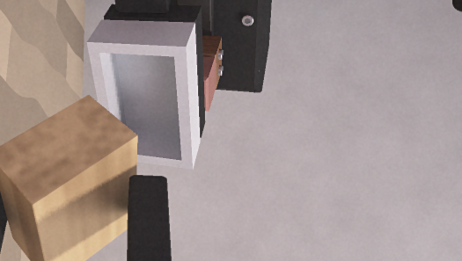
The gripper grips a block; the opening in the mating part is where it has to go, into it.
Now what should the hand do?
Tilt the block's back end 30° right and 14° to the near side, pivoting on its leading end. Turn it 10° counterclockwise, as seen from its back end. Shift the block 1.5 mm right and 4.3 mm to the far side. Then slide it straight in.
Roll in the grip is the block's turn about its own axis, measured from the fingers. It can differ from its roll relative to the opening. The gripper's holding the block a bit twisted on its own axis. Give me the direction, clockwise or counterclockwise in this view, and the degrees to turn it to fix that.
Clockwise, 3°
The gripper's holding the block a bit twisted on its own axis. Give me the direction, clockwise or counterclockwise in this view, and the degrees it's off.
Counterclockwise, 3°
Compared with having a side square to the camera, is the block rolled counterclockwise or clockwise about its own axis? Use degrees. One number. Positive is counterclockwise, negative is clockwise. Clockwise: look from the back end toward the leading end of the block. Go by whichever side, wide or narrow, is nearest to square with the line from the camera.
32
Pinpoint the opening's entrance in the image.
(142, 109)
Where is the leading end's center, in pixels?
(113, 161)
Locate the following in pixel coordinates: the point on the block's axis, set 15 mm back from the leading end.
(63, 195)
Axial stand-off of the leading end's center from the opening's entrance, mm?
26.1 mm
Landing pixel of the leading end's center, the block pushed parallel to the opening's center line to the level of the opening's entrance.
(142, 96)
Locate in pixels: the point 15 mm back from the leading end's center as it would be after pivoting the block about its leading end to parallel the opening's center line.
(93, 208)
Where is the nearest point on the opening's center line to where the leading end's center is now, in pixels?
(114, 174)
